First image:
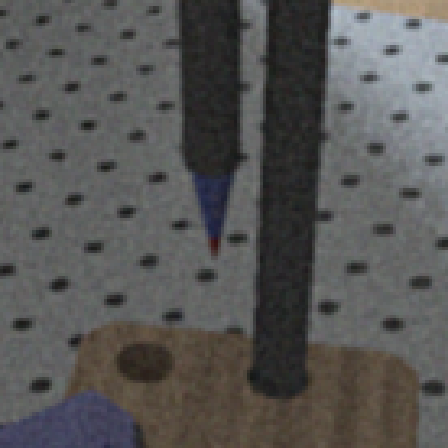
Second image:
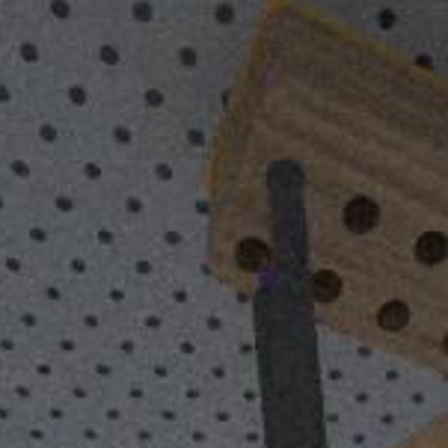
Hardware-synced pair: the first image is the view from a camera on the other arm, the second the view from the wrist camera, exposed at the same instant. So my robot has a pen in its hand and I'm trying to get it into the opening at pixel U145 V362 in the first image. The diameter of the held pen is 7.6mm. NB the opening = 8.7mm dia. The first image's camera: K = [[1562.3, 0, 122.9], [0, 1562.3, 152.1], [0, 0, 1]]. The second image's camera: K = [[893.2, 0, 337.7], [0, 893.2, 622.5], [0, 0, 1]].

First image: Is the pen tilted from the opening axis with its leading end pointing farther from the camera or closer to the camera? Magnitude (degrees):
Farther, 3.4°
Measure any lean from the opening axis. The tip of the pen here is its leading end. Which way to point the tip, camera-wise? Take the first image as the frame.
Toward the camera.
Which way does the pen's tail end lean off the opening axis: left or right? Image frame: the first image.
Left
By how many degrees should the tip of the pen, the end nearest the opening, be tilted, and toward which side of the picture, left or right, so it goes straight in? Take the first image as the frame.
2.0° to the left
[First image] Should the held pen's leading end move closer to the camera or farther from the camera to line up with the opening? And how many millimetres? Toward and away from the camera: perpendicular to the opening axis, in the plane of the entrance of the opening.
Farther, 0.5 mm
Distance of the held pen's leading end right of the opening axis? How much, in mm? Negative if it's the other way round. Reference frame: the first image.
9.4
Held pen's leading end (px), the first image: (214, 256)
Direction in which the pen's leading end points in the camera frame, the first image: [0.05, 0.79, 0.61]
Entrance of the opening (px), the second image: (252, 255)
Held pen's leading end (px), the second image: (265, 258)
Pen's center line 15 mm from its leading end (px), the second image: (270, 297)
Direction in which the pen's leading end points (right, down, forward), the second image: [-0.11, -0.78, 0.62]
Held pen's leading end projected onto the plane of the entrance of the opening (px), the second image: (264, 217)
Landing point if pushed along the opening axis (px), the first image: (212, 365)
